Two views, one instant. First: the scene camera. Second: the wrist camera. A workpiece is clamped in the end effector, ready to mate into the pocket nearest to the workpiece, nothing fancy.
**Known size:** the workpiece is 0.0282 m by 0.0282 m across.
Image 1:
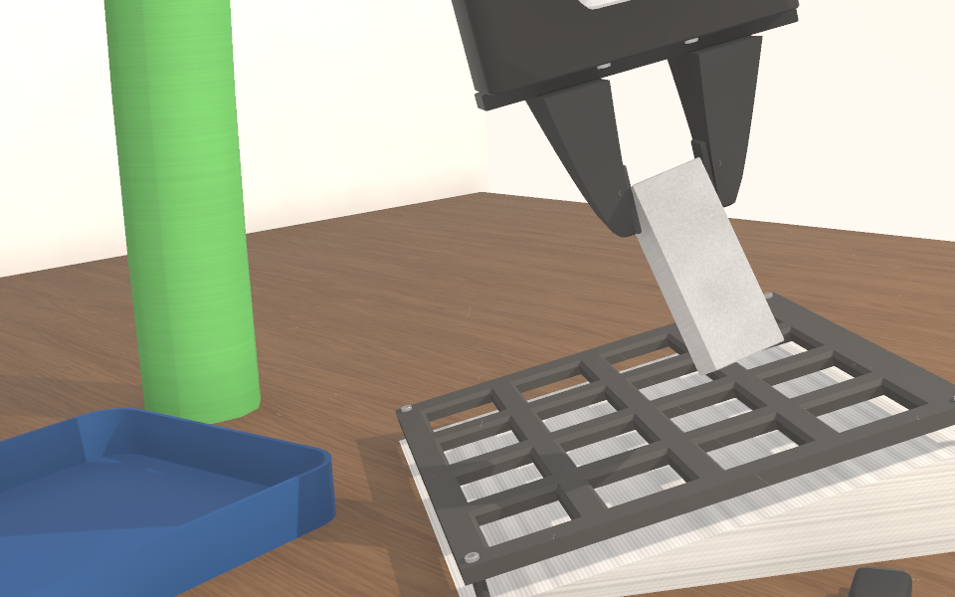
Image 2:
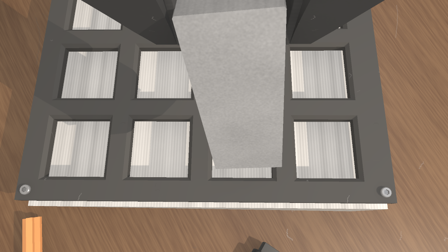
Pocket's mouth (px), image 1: (750, 440)
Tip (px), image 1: (741, 358)
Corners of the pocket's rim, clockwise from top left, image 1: (696, 440), (774, 414), (808, 440), (725, 467)
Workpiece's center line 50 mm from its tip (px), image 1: (686, 239)
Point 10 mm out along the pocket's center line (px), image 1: (745, 416)
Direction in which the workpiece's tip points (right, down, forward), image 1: [0.40, 0.91, -0.10]
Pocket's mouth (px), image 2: (241, 147)
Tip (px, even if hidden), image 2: (248, 141)
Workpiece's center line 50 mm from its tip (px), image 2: (238, 56)
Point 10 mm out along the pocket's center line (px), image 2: (242, 142)
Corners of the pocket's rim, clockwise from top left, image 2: (212, 118), (271, 118), (273, 177), (211, 177)
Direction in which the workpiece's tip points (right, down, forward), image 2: [0.12, 0.60, 0.79]
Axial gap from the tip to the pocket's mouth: 35 mm
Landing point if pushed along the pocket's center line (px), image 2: (245, 156)
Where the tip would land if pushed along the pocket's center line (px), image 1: (760, 442)
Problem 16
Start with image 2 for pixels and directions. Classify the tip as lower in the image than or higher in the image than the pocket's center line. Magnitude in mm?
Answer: Lower, 5 mm
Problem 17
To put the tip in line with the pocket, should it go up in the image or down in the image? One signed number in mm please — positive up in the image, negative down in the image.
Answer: +5
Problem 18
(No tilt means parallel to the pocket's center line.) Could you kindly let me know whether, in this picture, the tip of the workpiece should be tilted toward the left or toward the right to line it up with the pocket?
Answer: The tip should be tilted toward the left.
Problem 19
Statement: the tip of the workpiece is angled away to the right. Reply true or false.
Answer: true
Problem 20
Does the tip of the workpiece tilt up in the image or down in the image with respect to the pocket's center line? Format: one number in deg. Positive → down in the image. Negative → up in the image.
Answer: +20.8
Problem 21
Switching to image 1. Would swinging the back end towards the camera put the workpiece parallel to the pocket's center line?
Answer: Yes
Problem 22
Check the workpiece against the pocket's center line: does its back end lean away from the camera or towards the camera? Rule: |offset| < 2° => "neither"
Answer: Away
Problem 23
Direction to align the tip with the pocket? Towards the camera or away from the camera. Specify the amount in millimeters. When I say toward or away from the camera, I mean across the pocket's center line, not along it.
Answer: Away, 4 mm
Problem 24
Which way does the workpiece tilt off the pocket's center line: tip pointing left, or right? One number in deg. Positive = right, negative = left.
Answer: +11.8
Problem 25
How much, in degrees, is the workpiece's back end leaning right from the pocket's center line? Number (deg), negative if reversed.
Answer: -11.8
